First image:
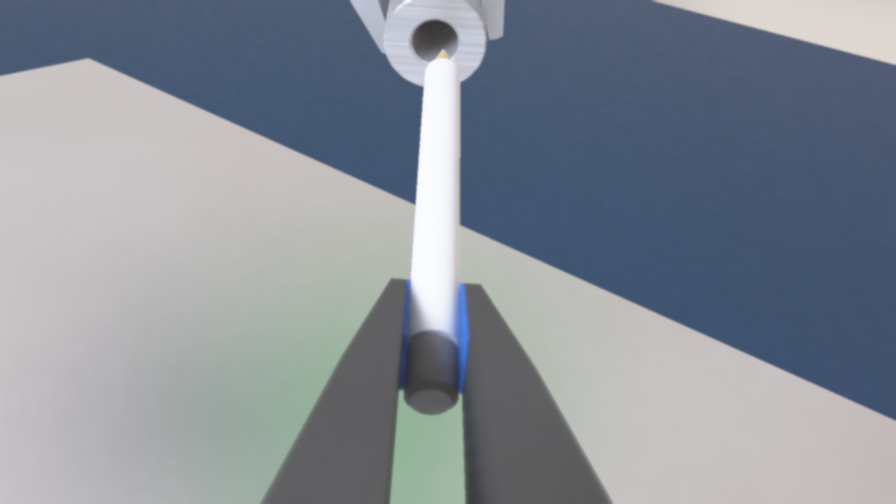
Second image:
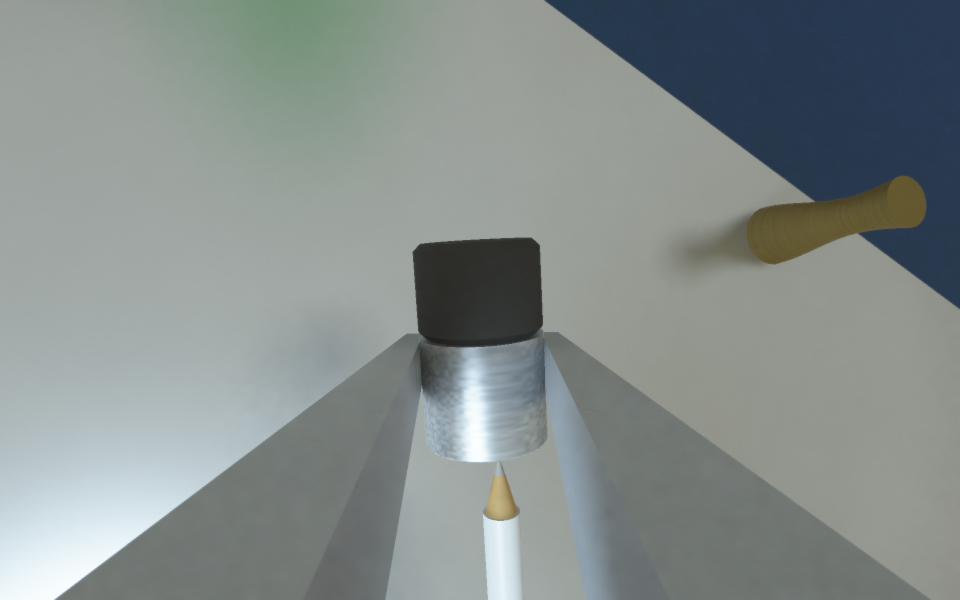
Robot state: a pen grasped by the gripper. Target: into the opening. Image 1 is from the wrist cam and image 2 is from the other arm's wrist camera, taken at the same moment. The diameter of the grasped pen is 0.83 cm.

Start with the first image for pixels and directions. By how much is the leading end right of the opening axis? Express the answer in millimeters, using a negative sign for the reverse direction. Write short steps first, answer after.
Leading end at (443, 50), opening at (435, 43)
Gap along the axis ≈ 5.3 mm
Pushed straight in, it lands at (443, 40)
Its miss has a component of 8.7 px right
Scale that way ≈ 3.92 px/mm
Offset = 8.7 / 3.92 = 2.2 mm
Final answer: +2.2

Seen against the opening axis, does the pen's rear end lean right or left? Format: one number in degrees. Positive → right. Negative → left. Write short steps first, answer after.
Leading end at (443, 50)
50 mm back along its center line: (439, 170)
If it were straight, that would be at (438, 170)
The difference has a component of 0.5 px right
At about 4.94 px/mm, that's 0.5 / 4.94 = 0.1 mm
Its rear end leans asin(0.1 / 50) = 0° that way
Final answer: 0

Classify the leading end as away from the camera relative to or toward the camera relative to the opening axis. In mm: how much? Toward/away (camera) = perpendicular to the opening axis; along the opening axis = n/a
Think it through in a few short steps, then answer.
The first image: leading end at (443, 50), opening at (435, 43)
The second image: leading end at (498, 461), opening at (486, 437)
Let g be the gap along the axis, d the offset away from the first image's camera, and s the offset to the right in the first image
s ≈ 2.2 mm
In the first image it looks 1.7 mm out along the axis: 0.46 g + 0.89 d - 0.01 s = 1.7
In the second image it looks 5.1 mm out along the axis: 0.93 g - 0.36 d - 0.08 s = 5.1
Solving: g = 5.4 mm, d = -0.8 mm
Final answer: Toward, 0.8 mm
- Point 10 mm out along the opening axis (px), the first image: (434, 62)
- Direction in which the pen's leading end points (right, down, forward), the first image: [0.01, -0.68, 0.74]
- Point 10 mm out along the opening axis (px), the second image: (489, 481)
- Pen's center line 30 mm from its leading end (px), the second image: (505, 587)
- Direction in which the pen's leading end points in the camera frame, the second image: [-0.06, -0.99, -0.13]
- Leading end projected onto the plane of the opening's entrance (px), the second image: (497, 437)
